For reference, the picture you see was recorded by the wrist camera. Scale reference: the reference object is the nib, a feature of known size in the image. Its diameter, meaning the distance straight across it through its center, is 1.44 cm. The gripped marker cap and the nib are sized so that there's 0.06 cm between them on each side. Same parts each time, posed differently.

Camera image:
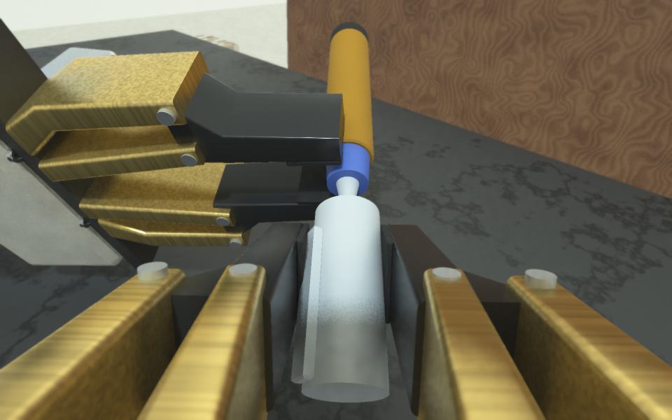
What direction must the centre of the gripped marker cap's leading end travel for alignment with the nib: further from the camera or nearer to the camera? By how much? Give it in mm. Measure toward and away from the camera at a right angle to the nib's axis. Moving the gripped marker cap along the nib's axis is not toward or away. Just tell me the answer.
0.0 mm
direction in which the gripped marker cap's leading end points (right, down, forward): [0.03, -0.79, 0.61]
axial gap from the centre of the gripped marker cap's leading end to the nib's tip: 4.7 mm

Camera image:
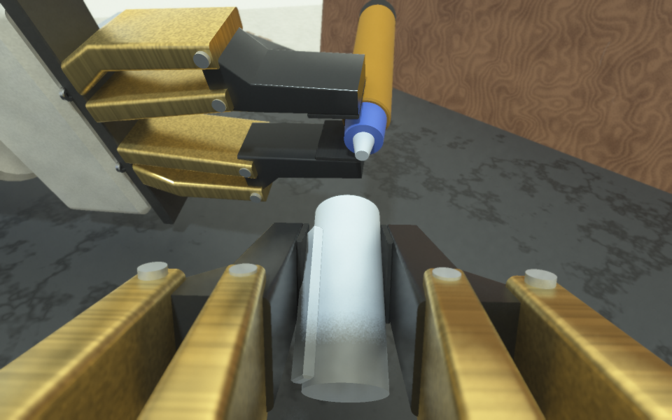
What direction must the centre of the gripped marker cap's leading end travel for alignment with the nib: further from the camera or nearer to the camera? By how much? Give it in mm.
4.2 mm nearer
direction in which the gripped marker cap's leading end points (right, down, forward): [0.03, -0.79, 0.61]
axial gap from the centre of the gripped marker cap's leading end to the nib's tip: 21.1 mm
